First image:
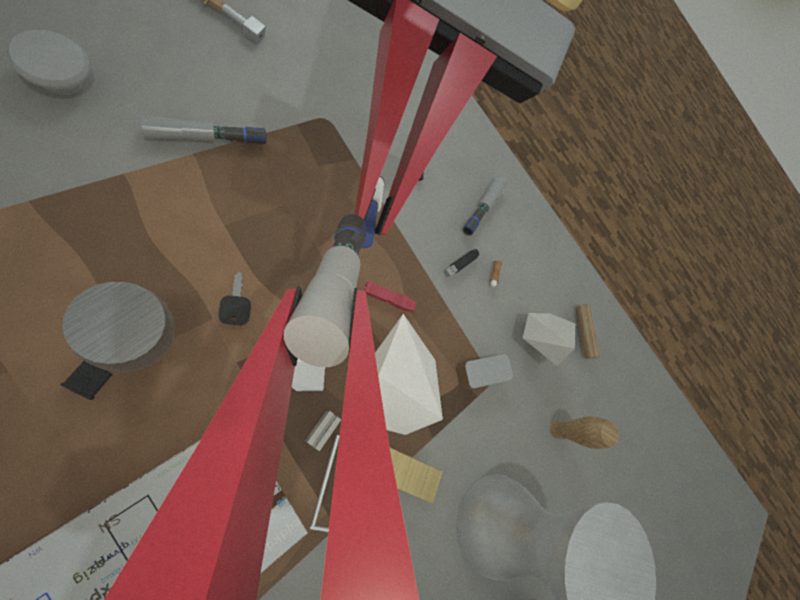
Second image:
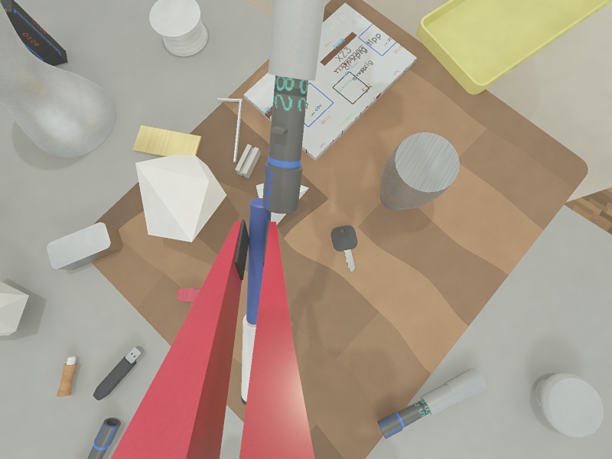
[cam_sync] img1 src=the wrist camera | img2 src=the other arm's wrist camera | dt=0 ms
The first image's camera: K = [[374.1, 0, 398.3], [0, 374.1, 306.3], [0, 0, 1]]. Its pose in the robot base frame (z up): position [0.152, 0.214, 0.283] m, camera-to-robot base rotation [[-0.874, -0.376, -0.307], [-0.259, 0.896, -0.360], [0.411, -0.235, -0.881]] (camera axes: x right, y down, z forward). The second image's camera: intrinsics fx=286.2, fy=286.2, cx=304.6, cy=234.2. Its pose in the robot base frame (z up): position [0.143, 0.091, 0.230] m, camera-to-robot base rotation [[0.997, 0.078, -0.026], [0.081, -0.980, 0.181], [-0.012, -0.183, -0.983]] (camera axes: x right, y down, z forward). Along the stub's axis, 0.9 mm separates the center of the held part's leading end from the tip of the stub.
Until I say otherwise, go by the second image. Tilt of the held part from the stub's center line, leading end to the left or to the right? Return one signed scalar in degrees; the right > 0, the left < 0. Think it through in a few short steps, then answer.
Leading end at (280, 206)
50 mm back along its center line: (294, 51)
If it were straight, that would be at (294, 51)
The difference has a component of 0.1 px to the right
At about 3.44 px/mm, that's 0.1 / 3.44 = 0.0 mm
Its tail end leans asin(0.0 / 50) = 0° that way
Final answer: 0

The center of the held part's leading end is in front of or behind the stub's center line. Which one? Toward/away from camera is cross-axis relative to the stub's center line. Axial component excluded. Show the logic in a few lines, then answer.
The second image: leading end at (280, 206), stub at (261, 201)
The first image: leading end at (352, 227), stub at (364, 240)
Let g be the gap along the axis, d the offset away from the second image's camera, and s the offset to the right in the second image
s ≈ 7.4 mm
In the second image it looks -1.2 mm out along the axis: 0.91 g + 0.41 d - 0.01 s = -1.2
In the first image it looks -4.8 mm out along the axis: 0.35 g + 0.93 d - 0.12 s = -4.8
Solving: g = 0.8 mm, d = -4.5 mm
Final answer: In front

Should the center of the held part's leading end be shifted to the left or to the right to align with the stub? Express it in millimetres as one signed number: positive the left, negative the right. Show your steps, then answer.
Leading end at (280, 206), stub at (261, 201)
Gap along the axis ≈ 0.9 mm
Pushed straight on, it lands at (280, 208)
Its miss has a component of 19.3 px to the right
Scale that way ≈ 2.61 px/mm
Offset = 19.3 / 2.61 = 7.4 mm
Final answer: 7.4
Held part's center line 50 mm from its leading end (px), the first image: (339, 270)
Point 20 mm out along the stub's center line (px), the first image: (361, 256)
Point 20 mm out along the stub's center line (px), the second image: (263, 150)
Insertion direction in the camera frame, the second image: [-0.13, 0.86, 0.50]
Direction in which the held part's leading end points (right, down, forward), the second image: [-0.13, 0.86, 0.50]
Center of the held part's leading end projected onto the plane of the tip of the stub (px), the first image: (353, 227)

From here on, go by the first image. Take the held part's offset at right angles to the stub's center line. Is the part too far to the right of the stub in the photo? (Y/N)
N

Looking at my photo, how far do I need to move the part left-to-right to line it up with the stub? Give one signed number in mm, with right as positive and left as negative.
+7.1 mm

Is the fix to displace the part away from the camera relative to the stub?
Yes

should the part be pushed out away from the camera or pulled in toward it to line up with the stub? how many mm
pushed out away from the camera, 5.1 mm
